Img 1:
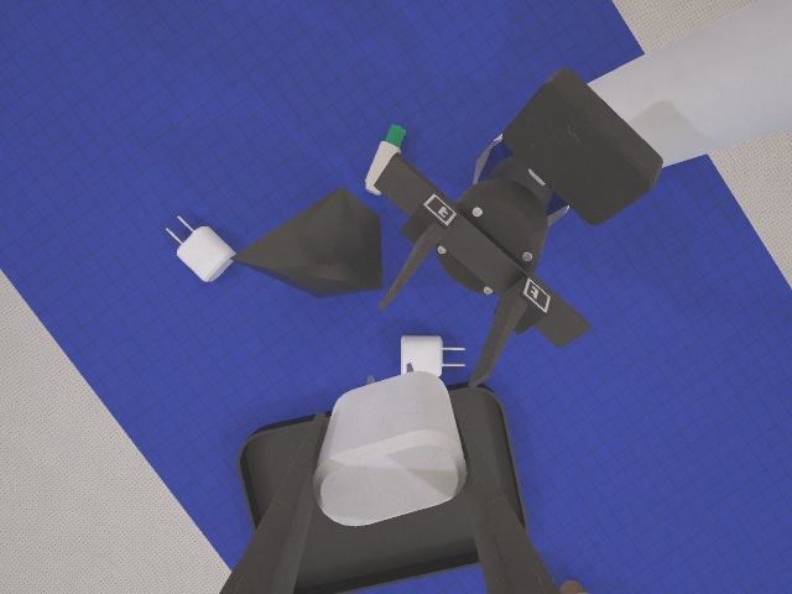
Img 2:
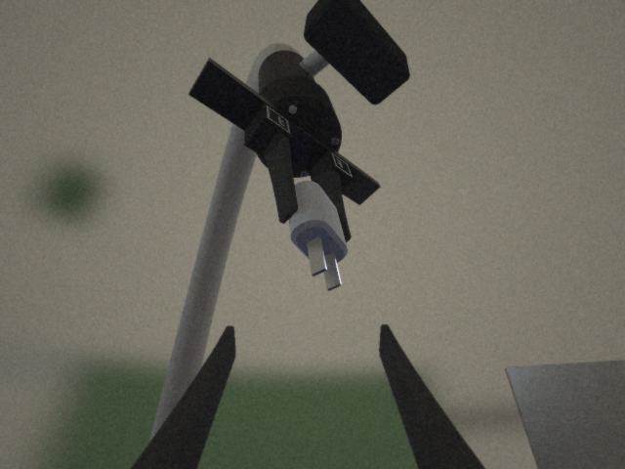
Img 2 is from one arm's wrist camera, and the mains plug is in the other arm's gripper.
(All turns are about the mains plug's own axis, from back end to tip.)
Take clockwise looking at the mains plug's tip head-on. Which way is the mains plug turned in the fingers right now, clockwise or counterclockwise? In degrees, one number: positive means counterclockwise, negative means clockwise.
-19
